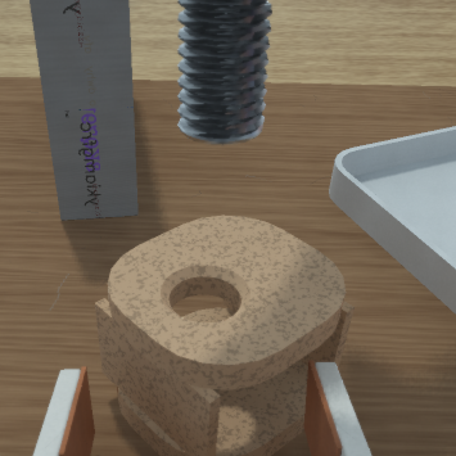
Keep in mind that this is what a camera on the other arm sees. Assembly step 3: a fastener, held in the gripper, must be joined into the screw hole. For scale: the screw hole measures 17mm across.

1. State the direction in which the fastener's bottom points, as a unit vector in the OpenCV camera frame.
[0.01, 0.75, 0.66]
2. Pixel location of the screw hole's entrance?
[205, 292]
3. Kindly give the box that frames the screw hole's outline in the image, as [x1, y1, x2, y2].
[169, 270, 241, 316]
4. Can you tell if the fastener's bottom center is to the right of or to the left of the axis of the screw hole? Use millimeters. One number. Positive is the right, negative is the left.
1
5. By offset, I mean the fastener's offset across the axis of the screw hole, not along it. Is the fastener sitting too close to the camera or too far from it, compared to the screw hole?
Too close
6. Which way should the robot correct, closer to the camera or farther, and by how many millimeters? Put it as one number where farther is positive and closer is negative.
+2 mm
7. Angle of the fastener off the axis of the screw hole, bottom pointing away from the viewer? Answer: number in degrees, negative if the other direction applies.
-3
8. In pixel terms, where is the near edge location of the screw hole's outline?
[204, 316]
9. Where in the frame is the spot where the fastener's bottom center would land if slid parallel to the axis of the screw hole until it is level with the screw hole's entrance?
[211, 297]
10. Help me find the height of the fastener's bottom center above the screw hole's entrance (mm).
41
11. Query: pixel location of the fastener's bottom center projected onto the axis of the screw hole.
[213, 124]
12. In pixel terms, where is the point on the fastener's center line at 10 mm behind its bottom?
[222, 73]
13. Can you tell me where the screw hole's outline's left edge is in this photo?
[169, 290]
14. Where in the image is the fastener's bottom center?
[220, 129]
